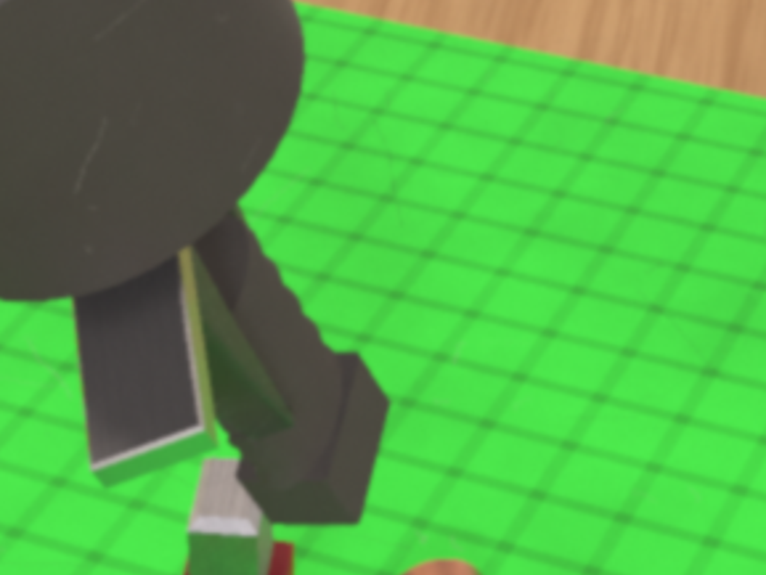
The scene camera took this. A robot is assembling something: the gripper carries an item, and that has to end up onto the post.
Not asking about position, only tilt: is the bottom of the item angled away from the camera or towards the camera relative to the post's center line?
away
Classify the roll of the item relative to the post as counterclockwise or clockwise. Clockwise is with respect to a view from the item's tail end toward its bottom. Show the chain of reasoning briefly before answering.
Across its bottom, its midline runs from x=285, y=461 to x=376, y=462
Matched to the post, that would run from x=283, y=470 to x=378, y=453
So it's rolled about 11° clockwise
Answer: clockwise
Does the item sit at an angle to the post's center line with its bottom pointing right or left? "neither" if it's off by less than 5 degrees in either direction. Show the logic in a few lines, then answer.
Bottom at x=330, y=462
30 mm back along its center line: x=266, y=371
If it were straight, that would be at x=330, y=324
The difference has a component of 64.8 px left
At about 5.84 px/mm, that's 64.8 / 5.84 = 11.1 mm
Its tail end leans asin(11.1 / 30) = 22° that way, so its bottom points right
Answer: right
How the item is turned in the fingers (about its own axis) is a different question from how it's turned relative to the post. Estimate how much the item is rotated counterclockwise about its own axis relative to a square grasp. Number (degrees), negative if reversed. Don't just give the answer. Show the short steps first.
Across its bottom, its midline runs from x=285, y=461 to x=376, y=462
Square in the fingers, that would run from x=284, y=478 to x=377, y=445
So it's rolled about 23° clockwise
Answer: -23
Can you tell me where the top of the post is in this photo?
x=229, y=487
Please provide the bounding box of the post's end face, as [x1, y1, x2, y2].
[199, 457, 259, 519]
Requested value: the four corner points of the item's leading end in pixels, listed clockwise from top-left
x=302, y=399, x=392, y=398, x=360, y=527, x=267, y=525
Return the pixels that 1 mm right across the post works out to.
5.5
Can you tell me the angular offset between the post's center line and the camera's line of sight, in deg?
52
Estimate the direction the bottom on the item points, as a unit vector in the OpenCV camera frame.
[0.41, 0.53, 0.74]
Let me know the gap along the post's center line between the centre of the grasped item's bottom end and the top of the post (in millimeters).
7.3
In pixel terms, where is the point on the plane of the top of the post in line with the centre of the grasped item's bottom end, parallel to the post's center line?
x=330, y=494
